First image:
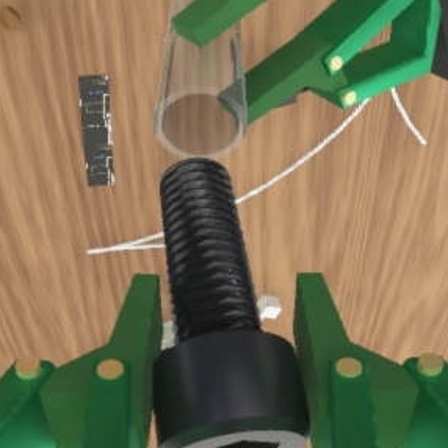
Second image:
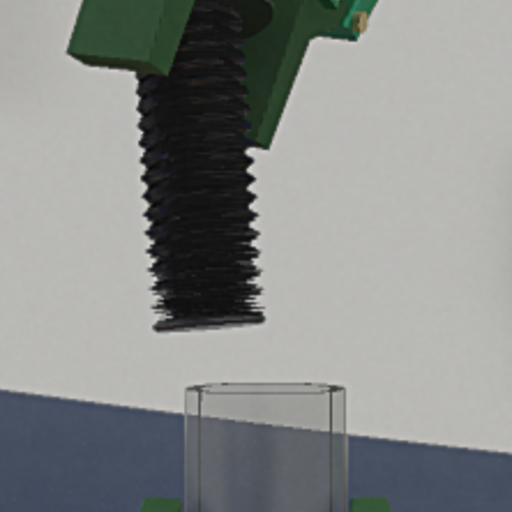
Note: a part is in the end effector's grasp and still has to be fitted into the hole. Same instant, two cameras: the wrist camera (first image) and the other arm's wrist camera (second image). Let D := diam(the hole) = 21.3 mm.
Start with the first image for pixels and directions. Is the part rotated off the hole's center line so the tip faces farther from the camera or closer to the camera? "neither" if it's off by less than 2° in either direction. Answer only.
neither
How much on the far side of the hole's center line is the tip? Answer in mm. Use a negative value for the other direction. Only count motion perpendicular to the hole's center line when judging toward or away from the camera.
11
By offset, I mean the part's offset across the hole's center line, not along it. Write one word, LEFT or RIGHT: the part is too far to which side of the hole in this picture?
LEFT
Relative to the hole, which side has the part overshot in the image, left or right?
Left
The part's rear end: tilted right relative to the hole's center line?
Yes
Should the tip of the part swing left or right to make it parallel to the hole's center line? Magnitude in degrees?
Right, 7.9°
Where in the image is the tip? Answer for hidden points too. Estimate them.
(194, 182)
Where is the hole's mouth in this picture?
(200, 125)
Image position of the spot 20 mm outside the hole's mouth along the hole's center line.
(198, 175)
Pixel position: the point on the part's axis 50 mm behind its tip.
(220, 345)
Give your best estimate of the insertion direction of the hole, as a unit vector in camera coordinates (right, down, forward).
[0.00, -0.71, 0.70]
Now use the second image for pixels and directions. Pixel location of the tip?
(209, 328)
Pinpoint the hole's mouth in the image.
(265, 389)
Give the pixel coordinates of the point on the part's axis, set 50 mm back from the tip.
(188, 47)
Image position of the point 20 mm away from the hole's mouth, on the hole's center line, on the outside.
(265, 266)
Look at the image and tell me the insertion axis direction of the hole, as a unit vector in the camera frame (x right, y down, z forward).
[0.00, 1.00, -0.10]
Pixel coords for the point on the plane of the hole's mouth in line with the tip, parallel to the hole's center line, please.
(209, 391)
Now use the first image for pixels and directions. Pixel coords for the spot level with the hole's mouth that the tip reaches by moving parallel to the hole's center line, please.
(195, 156)
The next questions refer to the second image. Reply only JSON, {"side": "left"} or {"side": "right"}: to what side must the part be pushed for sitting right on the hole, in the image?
{"side": "right"}
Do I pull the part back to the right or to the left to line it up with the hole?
right
